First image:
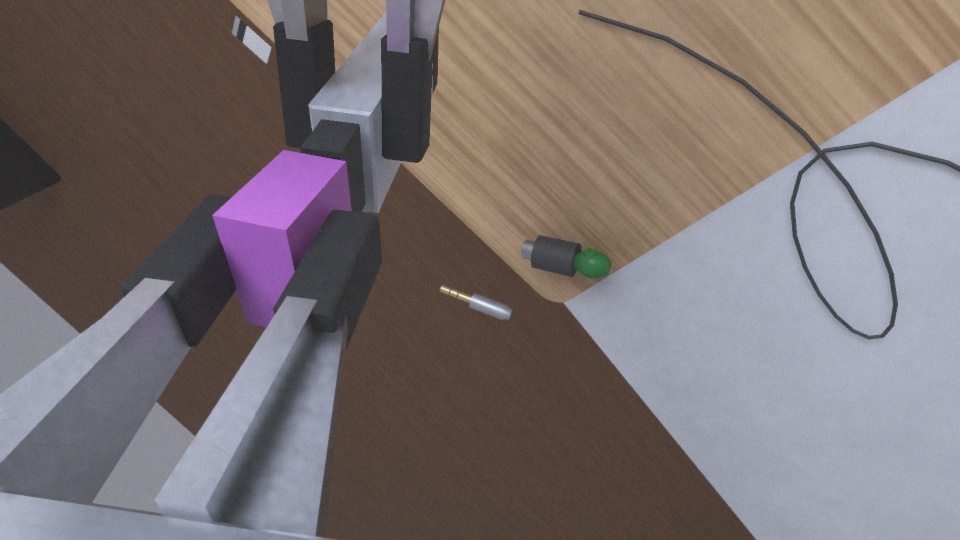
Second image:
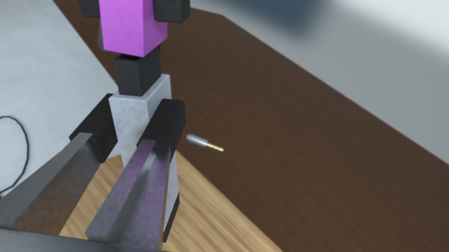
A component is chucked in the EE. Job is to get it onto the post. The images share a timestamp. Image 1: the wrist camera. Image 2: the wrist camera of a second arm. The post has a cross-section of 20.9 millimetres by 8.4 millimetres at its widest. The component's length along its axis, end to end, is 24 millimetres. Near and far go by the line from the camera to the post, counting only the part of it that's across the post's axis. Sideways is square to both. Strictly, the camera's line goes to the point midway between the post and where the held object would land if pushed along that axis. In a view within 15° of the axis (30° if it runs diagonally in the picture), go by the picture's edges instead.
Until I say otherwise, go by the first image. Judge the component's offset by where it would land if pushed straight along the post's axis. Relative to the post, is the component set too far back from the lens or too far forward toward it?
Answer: Too far back from the lens, 1.9 mm.

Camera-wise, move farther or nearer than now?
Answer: Nearer

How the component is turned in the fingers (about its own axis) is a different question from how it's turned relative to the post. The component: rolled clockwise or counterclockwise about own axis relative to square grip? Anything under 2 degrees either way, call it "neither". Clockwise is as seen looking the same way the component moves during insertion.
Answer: neither

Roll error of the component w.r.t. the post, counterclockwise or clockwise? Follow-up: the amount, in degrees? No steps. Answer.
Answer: Counterclockwise, 0.8 degrees

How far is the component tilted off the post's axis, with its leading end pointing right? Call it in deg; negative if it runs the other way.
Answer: 6.1

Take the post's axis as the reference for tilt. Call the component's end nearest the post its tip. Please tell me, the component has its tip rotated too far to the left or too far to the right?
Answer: Too far to the right.

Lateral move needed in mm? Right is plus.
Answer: -1.0 mm
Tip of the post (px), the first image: (326, 194)
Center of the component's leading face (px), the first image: (323, 208)
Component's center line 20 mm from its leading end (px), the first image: (274, 267)
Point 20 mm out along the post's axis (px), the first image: (290, 253)
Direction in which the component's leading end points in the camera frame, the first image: [0.23, -0.63, 0.74]
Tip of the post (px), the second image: (137, 51)
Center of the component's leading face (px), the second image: (139, 43)
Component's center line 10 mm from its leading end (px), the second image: (138, 15)
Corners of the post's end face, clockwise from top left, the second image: (112, 59), (138, 43), (158, 45), (136, 61)
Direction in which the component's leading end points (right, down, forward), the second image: [-0.16, 0.82, 0.55]
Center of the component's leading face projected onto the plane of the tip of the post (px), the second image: (140, 50)
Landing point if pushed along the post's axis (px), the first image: (327, 202)
